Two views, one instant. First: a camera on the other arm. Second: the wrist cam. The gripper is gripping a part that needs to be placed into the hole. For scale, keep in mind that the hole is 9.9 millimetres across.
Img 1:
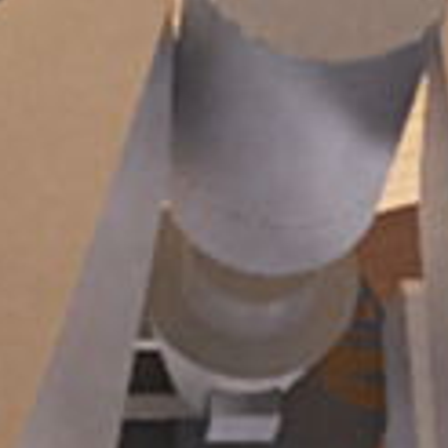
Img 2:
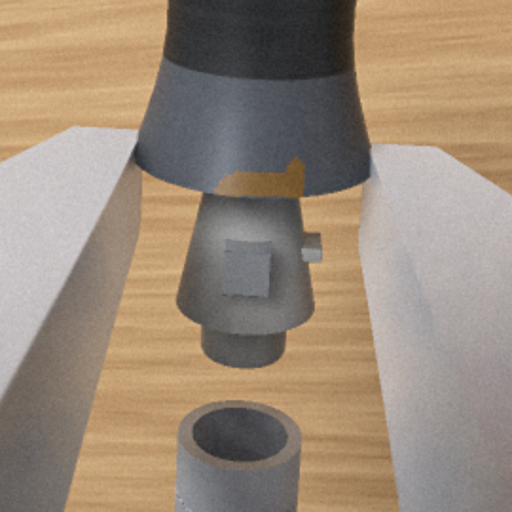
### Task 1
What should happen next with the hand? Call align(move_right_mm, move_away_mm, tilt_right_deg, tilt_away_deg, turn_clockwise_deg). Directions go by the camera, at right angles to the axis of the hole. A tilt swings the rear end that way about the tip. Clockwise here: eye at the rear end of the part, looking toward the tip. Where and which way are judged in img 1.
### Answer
align(-0.2, -0.1, 0, 0, 0)
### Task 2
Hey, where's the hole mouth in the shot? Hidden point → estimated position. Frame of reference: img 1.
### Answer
[271, 169]
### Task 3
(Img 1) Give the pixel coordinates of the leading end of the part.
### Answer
[257, 239]
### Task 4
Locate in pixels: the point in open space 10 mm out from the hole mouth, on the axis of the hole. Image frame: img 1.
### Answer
[253, 242]
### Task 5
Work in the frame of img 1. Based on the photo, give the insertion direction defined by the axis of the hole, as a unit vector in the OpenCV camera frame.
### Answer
[0.12, -0.56, -0.82]
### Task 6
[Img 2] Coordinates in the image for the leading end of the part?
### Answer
[242, 348]
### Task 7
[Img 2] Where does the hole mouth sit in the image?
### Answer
[239, 433]
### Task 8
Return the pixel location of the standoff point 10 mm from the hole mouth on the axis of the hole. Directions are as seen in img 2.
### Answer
[244, 344]
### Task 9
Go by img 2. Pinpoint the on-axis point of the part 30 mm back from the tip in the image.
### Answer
[258, 58]
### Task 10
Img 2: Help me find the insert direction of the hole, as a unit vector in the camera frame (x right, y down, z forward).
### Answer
[-0.05, 0.97, 0.23]
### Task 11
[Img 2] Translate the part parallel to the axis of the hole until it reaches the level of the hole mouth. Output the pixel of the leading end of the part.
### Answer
[238, 433]
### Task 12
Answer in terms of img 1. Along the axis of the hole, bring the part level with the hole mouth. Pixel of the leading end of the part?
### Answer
[274, 168]
